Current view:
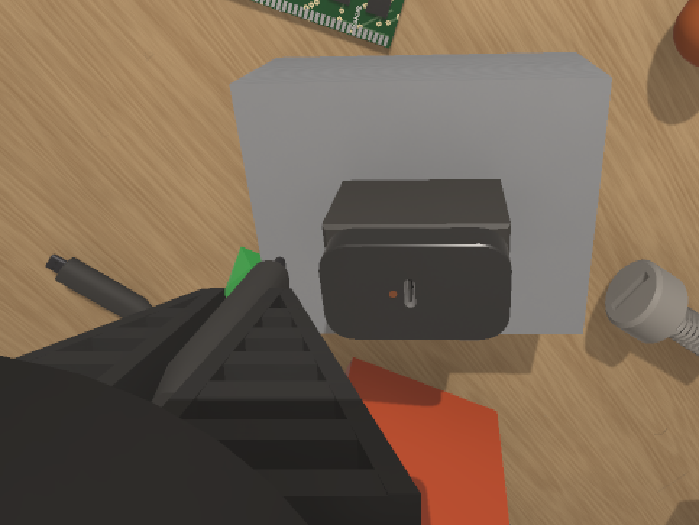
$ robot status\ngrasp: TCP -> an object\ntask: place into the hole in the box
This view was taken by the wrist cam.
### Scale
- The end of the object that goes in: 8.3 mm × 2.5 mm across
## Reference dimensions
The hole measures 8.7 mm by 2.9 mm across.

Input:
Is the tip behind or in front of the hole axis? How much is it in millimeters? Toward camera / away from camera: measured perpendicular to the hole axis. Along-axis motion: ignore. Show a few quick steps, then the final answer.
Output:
Tip at [281, 273], hole at [409, 293]
Gap along the axis ≈ 7.1 mm
Pushed straight in, it lands at [290, 256]
Its miss has a component of 3.5 px toward the viewer
Scale that way ≈ 3.3 px/mm
Offset = 3.5 / 3.3 = 1.1 mm
So: 1.1 mm in front
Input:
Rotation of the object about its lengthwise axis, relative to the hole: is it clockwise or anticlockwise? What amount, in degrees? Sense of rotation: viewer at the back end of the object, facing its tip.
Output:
1° clockwise
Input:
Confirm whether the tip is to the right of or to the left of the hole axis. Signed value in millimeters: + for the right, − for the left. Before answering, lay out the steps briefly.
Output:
Tip at [281, 273], hole at [409, 293]
Gap along the axis ≈ 7.1 mm
Pushed straight in, it lands at [290, 256]
Its miss has a component of 125.3 px to the left
Scale that way ≈ 4.01 px/mm
Offset = 125.3 / 4.01 = 31.2 mm
So: -31.2
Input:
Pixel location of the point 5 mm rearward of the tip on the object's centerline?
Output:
[274, 282]
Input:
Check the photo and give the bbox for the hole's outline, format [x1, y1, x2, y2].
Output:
[403, 279, 415, 307]
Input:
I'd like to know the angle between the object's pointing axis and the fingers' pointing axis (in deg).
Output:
0
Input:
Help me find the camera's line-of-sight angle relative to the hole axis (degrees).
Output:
38
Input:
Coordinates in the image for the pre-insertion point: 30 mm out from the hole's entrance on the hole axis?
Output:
[398, 391]
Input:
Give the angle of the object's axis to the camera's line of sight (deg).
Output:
29
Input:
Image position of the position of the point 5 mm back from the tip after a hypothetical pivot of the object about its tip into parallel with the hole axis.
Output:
[273, 286]
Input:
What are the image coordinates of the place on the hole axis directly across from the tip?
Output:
[407, 312]
